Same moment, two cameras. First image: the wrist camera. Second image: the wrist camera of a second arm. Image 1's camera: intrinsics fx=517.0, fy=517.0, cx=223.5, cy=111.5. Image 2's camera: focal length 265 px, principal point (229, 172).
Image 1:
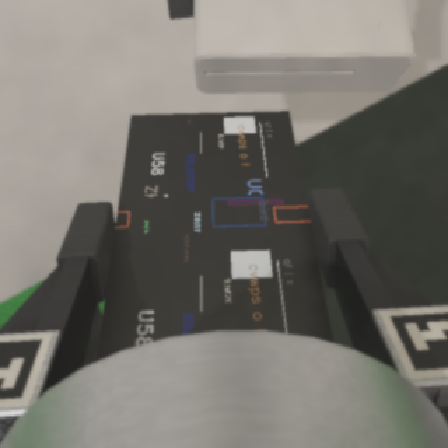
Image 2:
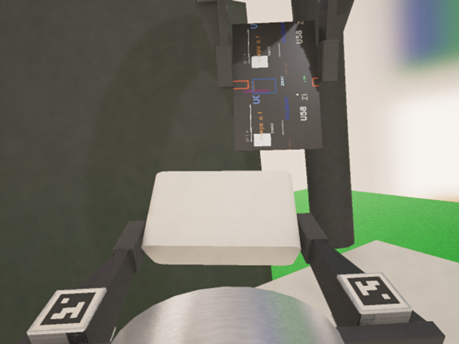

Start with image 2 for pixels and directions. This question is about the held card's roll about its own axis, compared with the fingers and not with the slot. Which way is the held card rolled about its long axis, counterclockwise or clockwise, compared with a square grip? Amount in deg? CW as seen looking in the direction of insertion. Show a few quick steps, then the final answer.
Across its tip, its midline runs from (236, 151) to (320, 148)
Square in the fingers, that would run from (236, 151) to (320, 149)
So it's rolled about 1° clockwise
Answer: clockwise, 1°
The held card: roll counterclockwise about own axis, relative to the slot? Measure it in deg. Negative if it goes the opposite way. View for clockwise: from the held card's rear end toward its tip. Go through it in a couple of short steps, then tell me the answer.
Across its tip, its midline runs from (236, 151) to (320, 148)
Matched to the slot, that would run from (236, 151) to (320, 148)
So it's rolled about 0°
Answer: 0
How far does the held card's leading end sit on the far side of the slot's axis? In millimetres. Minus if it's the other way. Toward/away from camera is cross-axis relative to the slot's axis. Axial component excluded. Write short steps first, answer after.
Image 2: tip at (278, 150), slot at (236, 182)
Image 1: tip at (210, 113), slot at (280, 72)
Let g be the gap along the axis, d the offset away from image 2's camera, and s the offset to the right in image 2
s ≈ 26.1 mm
In image 2 it looks 19.9 mm out along the axis: 0.85 g - 0.52 d + 0.05 s = 19.9
In image 1 it looks 12.3 mm out along the axis: 0.91 g + 0.41 d - 0.09 s = 12.3
Solving: g = 18.5 mm, d = -5.4 mm
Answer: -5.4
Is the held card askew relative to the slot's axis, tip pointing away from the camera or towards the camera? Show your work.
Tip at (278, 150)
50 mm back along its center line: (275, 73)
If it were straight, that would be at (272, 96)
The difference has a component of 27.0 px towards the camera
At about 1.21 px/mm, that's 27.0 / 1.21 = 22.3 mm
Its rear end leans asin(22.3 / 50) = 26° that way, so its tip points away from the camera
Answer: away
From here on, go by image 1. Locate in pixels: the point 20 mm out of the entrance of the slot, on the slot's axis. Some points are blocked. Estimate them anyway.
(283, 123)
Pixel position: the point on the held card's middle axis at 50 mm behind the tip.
(213, 238)
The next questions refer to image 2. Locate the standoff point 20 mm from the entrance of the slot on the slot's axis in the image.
(237, 155)
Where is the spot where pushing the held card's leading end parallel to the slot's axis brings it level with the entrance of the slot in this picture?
(280, 175)
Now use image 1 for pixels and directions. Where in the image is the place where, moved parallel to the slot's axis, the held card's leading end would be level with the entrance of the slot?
(210, 64)
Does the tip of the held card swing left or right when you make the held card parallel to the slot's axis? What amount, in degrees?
right, 3°
